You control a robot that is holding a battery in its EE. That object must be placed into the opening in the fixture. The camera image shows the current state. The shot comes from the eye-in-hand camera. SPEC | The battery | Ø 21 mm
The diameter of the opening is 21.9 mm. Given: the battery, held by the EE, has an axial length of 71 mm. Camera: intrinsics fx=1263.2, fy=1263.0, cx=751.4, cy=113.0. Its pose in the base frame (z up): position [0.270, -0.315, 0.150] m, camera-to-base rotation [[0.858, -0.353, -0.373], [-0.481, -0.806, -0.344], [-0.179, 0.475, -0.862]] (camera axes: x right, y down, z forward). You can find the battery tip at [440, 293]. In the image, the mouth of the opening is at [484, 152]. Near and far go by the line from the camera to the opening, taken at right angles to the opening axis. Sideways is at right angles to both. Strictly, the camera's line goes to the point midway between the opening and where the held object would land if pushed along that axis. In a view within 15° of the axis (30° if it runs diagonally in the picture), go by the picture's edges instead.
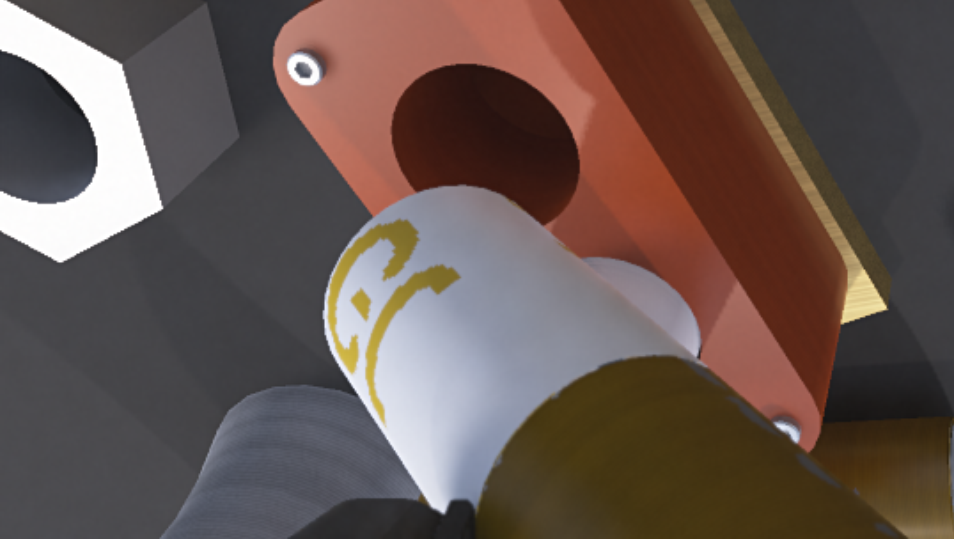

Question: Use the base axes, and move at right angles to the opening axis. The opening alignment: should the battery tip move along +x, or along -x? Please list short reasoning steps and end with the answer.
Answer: Move right ≈ -4.3 mm, along [0.45, -0.89, 0.00]
Move farther from the camera ≈ 5.1 mm, along [-0.89, -0.45, 0.00]
x: -4.3 × 0.45 + 5.1 × -0.89 = -6.5 mm
=> -x
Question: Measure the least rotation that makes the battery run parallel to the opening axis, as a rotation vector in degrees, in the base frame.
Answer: [-14, -42, 0]
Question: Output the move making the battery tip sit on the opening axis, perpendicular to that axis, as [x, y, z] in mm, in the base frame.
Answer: [-6.5, 1.6, 0.0]
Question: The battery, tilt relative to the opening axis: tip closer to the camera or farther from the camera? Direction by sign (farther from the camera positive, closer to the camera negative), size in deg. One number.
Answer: +34
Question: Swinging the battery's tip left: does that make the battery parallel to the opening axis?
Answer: No
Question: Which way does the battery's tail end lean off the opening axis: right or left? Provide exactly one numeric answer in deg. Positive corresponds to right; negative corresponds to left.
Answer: +30
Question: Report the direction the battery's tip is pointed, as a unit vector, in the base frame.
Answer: [-0.66, 0.22, -0.72]
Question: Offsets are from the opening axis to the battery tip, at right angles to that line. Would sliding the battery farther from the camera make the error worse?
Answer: No
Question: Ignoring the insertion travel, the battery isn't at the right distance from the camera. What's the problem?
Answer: It's too close to the camera.
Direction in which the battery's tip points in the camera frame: [-0.55, -0.29, 0.79]
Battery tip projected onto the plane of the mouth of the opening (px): [539, 143]
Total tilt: 44 degrees
